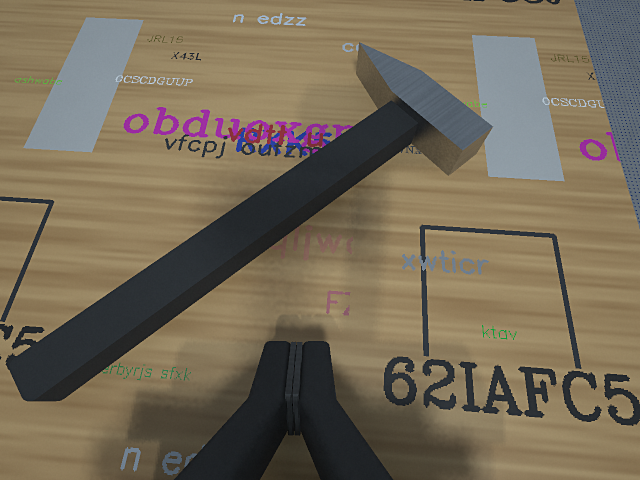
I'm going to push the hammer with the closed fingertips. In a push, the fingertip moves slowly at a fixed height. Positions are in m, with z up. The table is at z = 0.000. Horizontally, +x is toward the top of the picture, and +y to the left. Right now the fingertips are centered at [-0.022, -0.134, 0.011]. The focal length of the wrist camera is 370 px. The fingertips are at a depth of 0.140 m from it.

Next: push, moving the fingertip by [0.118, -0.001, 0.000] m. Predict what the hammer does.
It slides, and turns clockwise by about 45° (seen from above).

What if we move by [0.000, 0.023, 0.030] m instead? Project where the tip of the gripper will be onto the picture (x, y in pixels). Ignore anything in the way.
[217, 352]
